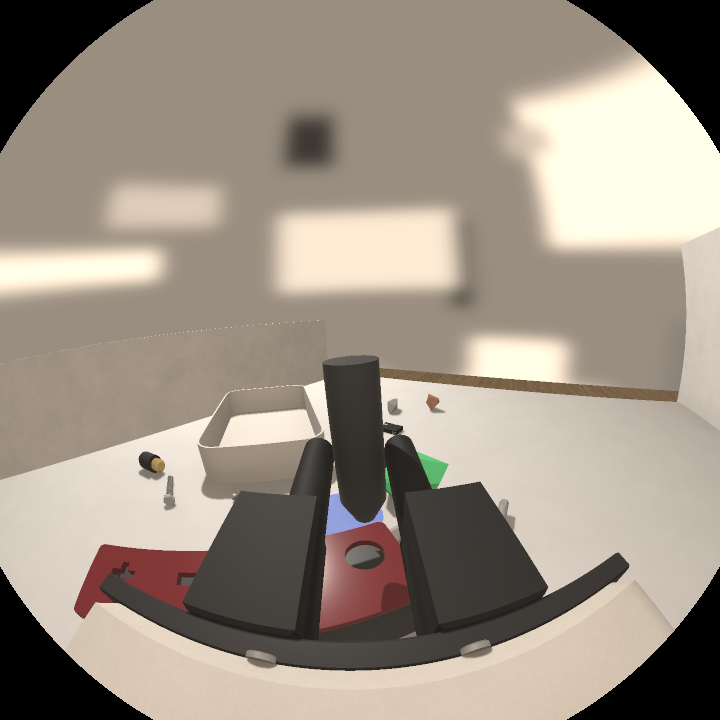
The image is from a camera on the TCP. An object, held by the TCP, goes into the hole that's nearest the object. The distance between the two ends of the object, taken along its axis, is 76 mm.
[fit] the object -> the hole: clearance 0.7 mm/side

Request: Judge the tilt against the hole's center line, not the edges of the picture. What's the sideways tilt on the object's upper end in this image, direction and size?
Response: Left, 2.7°
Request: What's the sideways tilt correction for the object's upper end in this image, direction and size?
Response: Right, 2.7°
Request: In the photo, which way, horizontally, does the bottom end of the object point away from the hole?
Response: Right
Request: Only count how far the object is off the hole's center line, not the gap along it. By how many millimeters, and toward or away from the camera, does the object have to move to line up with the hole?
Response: 1.3 mm away from the camera.
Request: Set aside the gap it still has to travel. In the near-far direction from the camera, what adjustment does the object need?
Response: Move it farther from the camera.
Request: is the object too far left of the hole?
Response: no
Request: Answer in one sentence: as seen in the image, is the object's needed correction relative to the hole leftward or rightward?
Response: Its needed correction is leftward.
